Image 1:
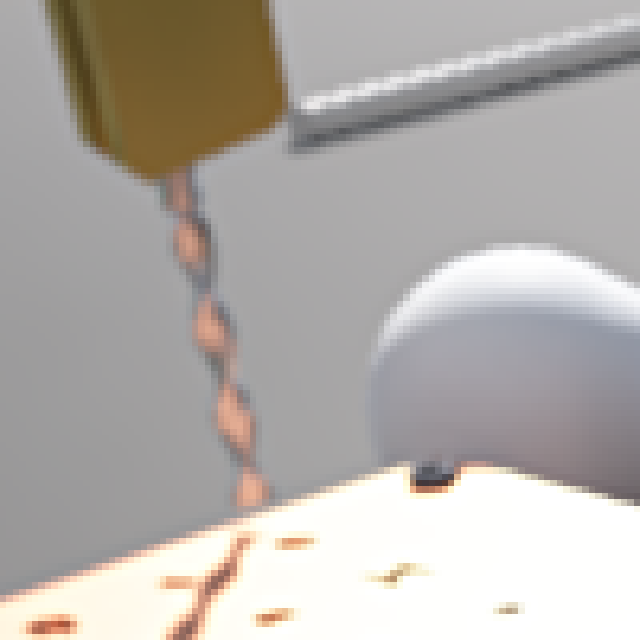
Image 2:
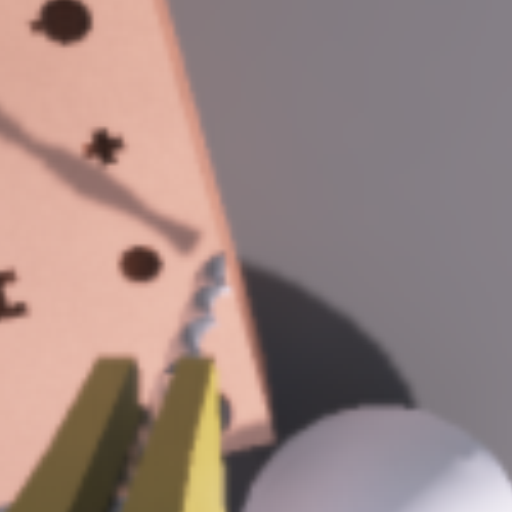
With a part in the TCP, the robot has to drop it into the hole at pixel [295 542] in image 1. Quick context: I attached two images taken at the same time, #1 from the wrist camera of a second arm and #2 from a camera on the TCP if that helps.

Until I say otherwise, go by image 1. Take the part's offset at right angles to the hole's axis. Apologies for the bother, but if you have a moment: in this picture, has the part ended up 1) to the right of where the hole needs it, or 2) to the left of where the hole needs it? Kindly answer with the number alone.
2

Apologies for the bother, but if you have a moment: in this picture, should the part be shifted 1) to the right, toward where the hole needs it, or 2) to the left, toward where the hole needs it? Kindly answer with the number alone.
1

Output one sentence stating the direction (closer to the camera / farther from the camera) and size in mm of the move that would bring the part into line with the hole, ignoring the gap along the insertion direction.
Move it 6.1 mm closer to the camera.

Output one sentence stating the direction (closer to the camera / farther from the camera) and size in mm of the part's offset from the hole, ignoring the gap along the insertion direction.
The part is 6.1 mm farther from the camera.

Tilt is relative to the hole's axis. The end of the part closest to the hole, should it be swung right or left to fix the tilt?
It should be swung left.

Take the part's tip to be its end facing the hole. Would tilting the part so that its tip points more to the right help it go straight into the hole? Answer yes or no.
no

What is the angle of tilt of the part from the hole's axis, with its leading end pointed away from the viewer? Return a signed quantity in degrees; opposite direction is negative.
14

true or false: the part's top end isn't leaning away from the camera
true

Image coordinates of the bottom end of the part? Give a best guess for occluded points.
x=253, y=500

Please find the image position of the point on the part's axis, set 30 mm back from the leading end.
x=181, y=194

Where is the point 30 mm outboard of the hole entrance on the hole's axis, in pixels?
x=261, y=196

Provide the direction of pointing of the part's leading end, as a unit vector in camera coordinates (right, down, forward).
[0.18, 0.87, 0.46]

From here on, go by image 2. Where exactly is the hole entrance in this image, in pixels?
x=139, y=265

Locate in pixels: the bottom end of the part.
x=217, y=269

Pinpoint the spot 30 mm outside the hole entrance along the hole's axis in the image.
x=152, y=456

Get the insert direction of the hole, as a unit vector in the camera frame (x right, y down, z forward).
[-0.17, -0.57, 0.81]

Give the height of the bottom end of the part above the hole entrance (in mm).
2.1 mm

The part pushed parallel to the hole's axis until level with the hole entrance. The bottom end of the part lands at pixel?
x=215, y=257

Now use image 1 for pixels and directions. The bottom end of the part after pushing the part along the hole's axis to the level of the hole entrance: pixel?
x=255, y=523

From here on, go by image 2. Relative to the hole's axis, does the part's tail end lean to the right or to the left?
left

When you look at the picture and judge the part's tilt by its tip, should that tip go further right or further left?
The tip should go further left.

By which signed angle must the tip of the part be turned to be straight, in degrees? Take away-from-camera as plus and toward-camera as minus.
-12°

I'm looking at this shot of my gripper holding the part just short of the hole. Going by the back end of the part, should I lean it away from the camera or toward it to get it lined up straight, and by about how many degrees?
Away from the camera, 12°
